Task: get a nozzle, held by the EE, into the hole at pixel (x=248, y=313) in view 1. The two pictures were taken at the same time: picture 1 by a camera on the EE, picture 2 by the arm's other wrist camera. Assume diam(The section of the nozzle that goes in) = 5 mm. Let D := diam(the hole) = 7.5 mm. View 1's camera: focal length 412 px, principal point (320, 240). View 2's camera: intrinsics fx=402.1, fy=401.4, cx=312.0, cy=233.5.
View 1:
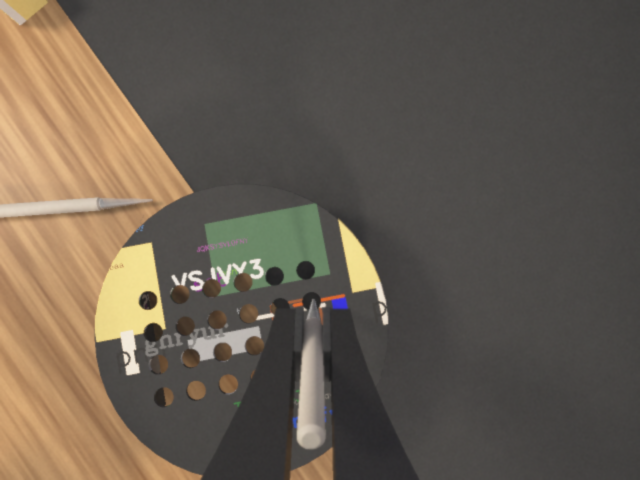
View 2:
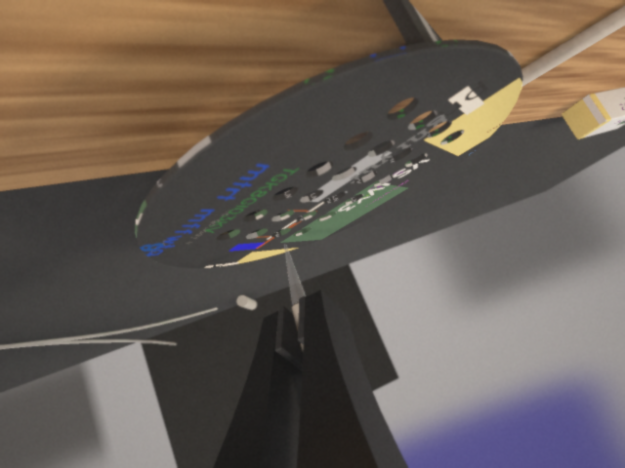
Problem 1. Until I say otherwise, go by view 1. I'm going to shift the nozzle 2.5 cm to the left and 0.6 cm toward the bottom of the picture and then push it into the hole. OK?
Not yet. Tilt the nozzle's tail end 16 degrees toward the top of the picture, pivoting on its tip. Then make that move, and slide it straight in.
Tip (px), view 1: (313, 300)
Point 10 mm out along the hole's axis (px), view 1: (244, 316)
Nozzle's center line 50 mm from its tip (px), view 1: (312, 368)
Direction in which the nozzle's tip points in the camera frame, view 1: [-0.01, -0.21, 0.98]
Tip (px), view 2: (285, 244)
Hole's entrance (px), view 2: (334, 197)
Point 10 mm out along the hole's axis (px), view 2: (347, 225)
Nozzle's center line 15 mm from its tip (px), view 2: (294, 283)
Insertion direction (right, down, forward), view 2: [-0.38, -0.89, 0.23]
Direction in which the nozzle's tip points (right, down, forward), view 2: [-0.25, -0.84, 0.48]
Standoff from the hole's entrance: 0.4 cm
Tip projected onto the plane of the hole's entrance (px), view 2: (280, 233)
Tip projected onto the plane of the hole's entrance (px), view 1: (313, 299)
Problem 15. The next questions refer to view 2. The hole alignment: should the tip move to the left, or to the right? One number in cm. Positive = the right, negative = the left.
+2.1
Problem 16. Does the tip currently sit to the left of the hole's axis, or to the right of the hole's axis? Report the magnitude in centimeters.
Left, 2.1 cm
